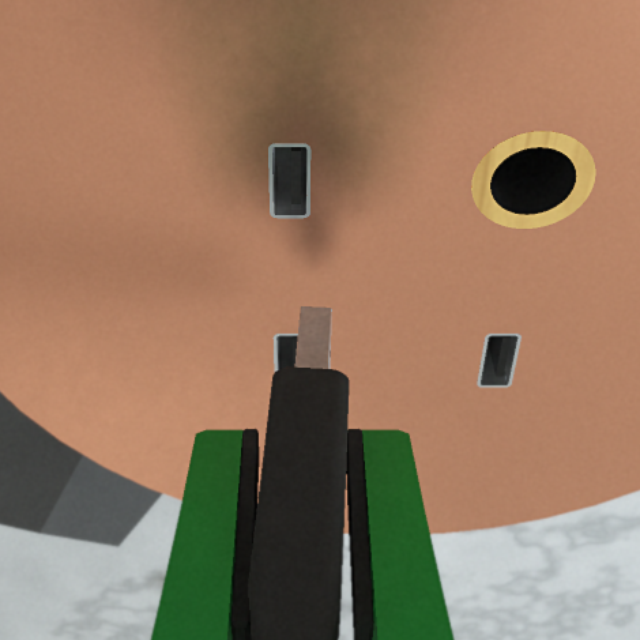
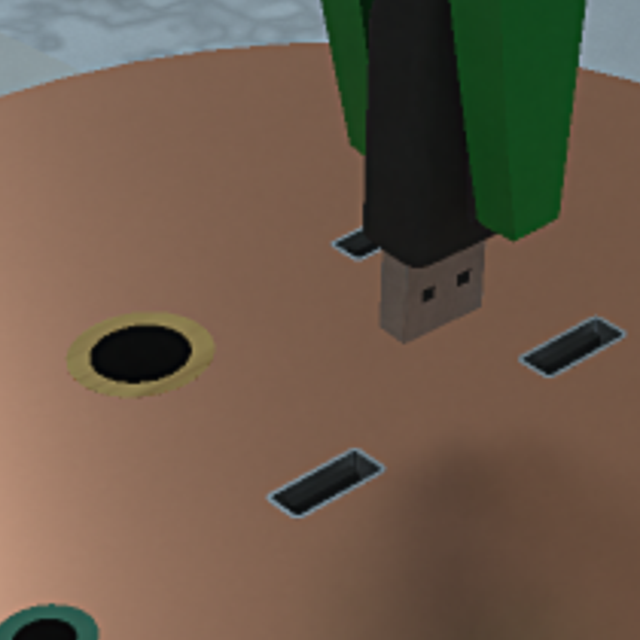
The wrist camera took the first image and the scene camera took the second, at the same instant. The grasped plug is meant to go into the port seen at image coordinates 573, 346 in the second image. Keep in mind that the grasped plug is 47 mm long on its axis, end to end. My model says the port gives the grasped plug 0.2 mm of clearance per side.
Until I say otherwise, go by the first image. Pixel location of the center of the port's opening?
(291, 361)
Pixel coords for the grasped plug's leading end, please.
(315, 333)
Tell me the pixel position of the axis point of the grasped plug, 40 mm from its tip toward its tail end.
(295, 605)
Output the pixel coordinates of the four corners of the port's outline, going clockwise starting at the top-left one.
(276, 335), (306, 335), (306, 385), (277, 385)
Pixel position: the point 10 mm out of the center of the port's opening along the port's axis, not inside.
(291, 408)
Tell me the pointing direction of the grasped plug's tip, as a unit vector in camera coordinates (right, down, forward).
[0.07, -0.63, 0.77]
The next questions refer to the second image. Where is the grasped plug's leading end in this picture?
(430, 317)
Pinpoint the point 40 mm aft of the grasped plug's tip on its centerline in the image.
(446, 14)
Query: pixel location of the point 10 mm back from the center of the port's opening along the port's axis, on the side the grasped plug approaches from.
(572, 277)
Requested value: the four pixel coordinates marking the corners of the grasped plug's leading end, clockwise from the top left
(377, 327), (456, 290), (482, 308), (403, 346)
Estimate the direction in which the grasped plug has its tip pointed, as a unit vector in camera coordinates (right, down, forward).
[-0.07, 0.82, 0.57]
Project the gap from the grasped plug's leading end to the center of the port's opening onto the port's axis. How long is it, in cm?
1.1 cm
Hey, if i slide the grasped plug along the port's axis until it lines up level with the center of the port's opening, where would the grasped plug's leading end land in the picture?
(434, 397)
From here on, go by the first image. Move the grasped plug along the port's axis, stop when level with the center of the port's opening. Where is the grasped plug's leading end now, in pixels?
(315, 280)
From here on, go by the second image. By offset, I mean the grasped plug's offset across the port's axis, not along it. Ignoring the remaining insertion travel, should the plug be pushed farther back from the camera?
Yes.
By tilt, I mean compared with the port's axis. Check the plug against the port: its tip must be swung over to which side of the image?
Right
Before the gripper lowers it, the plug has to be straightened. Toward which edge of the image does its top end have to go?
Left
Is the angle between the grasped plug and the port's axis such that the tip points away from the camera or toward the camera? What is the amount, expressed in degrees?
away, 1°
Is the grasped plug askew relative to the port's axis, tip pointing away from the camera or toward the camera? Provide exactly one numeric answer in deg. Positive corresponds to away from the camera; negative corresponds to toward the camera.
1
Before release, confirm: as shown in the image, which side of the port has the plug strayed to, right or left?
Left
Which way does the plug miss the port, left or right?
left
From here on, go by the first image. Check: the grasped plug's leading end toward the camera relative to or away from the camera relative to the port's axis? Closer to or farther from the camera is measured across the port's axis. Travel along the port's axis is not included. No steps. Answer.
toward
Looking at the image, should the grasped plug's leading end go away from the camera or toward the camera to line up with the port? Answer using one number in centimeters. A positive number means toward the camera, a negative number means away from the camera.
-1.9
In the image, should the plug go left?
Yes
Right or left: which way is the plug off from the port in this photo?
It's off to the right.
